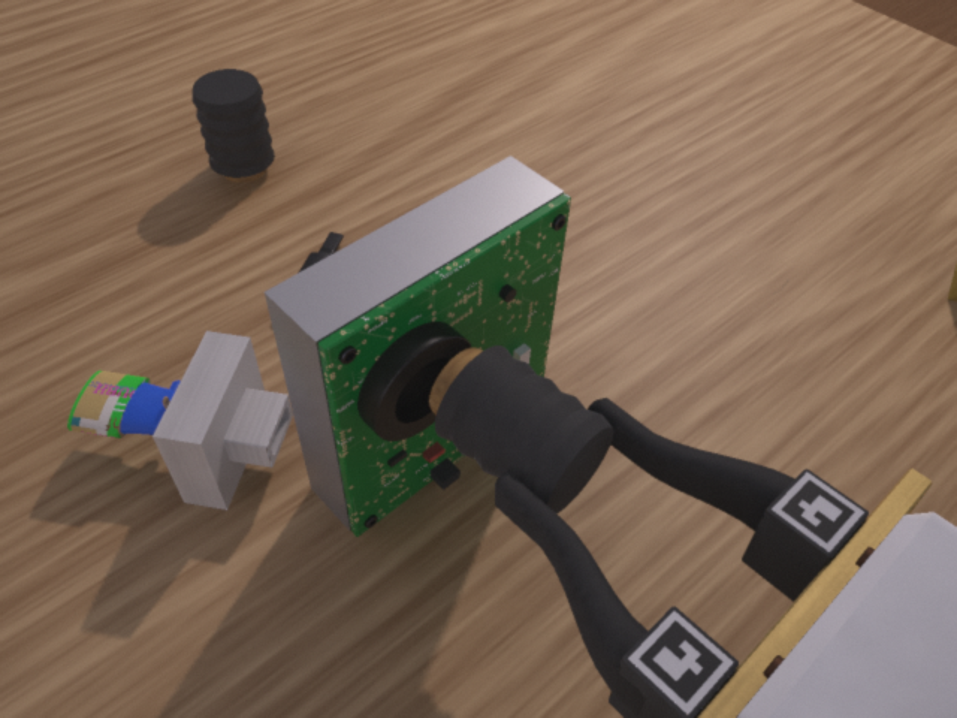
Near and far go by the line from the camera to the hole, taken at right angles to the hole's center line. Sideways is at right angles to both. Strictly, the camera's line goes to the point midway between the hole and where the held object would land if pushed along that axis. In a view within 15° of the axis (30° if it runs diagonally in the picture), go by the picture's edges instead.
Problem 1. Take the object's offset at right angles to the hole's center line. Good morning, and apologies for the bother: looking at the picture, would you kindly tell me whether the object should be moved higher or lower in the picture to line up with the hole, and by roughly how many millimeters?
Lower, by 7.7 mm

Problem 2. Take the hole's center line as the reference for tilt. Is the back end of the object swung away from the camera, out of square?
Yes

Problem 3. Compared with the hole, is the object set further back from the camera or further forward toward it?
Further back

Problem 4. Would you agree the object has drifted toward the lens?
No

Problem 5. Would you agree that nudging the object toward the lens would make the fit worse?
No

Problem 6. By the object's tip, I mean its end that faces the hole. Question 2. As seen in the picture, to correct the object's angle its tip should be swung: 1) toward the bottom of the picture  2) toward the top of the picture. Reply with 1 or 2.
2

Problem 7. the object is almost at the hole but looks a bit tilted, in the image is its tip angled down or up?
its tip is angled down.
